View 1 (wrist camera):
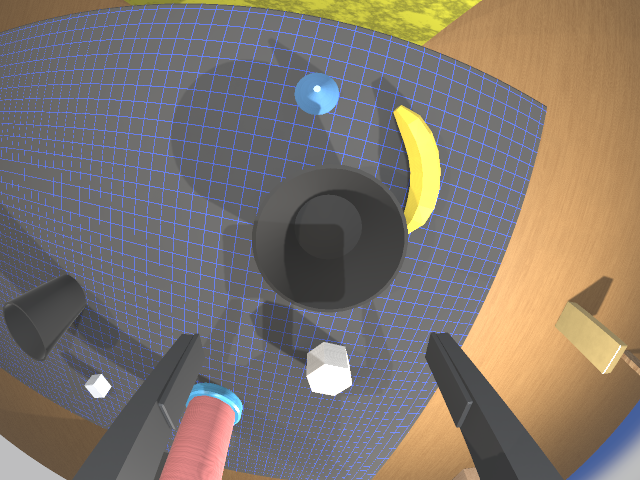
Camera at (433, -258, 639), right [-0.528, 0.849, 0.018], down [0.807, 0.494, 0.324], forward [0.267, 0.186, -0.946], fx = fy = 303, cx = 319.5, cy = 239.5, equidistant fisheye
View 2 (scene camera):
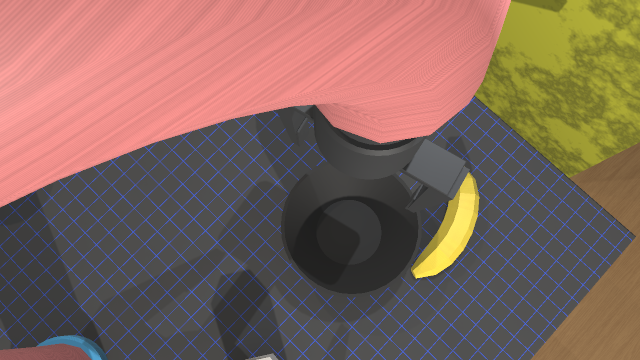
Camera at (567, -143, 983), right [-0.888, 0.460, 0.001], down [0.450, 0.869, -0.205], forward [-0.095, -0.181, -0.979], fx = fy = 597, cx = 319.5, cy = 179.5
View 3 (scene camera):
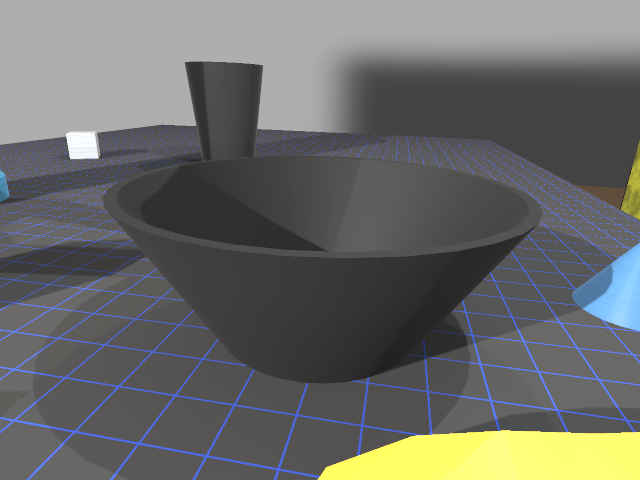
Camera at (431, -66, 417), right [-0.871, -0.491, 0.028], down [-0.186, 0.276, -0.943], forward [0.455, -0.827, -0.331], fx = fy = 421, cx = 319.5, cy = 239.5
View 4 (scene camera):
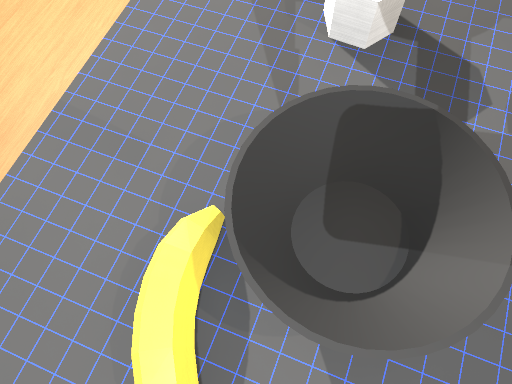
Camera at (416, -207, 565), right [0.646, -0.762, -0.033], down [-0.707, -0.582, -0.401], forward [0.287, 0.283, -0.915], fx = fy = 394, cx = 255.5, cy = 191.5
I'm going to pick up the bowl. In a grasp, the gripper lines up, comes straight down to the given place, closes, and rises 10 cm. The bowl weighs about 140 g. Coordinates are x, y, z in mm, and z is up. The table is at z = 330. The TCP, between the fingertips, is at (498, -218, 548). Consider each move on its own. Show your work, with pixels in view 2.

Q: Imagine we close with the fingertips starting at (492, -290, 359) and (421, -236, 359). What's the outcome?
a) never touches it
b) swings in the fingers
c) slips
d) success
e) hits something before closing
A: Open fingertips: (318, 148) and (400, 162)
Their height above the table: 29 mm
Way in: clear.
Between the pads: nothing. They close 3 mm to the side of it.
Answer: a

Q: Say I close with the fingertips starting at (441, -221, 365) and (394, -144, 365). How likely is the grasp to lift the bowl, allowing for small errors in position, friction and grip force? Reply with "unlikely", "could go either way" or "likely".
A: Open fingertips: (391, 181) and (466, 225)
Their height above the table: 35 mm
Way in: a finger hits the bowl at (395, 173).
Answer: unlikely
